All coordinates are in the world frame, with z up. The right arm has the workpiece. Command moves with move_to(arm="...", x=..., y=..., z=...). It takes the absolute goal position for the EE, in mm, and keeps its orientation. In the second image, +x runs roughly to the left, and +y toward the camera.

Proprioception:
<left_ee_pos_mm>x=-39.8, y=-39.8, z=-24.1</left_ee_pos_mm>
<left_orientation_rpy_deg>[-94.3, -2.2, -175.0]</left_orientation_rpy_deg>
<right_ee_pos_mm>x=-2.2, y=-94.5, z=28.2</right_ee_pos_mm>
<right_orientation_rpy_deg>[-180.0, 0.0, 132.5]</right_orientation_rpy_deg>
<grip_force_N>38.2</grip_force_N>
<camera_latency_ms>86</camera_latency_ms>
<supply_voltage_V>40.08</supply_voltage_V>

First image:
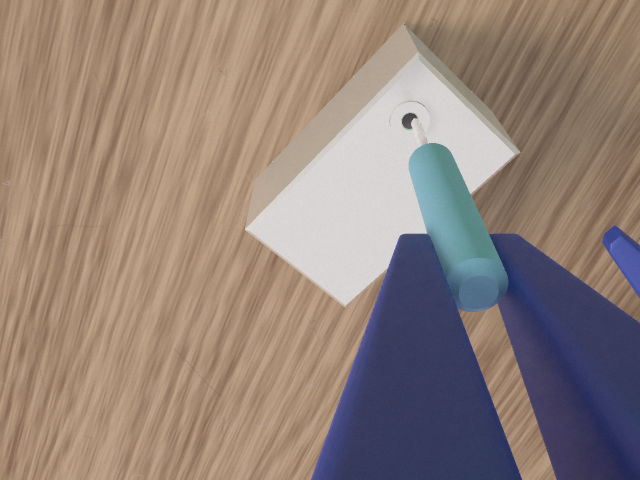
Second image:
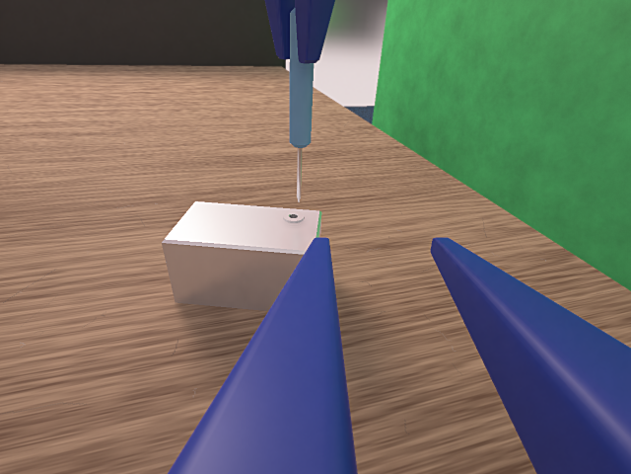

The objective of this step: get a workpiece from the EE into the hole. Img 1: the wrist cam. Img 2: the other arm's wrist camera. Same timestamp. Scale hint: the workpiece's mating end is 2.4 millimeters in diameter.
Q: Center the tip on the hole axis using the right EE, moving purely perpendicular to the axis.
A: move_to(arm="right", x=0.2, y=-92.4, z=28.2)
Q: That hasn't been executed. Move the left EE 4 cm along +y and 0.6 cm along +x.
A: move_to(arm="left", x=-33.8, y=0.2, z=-24.1)
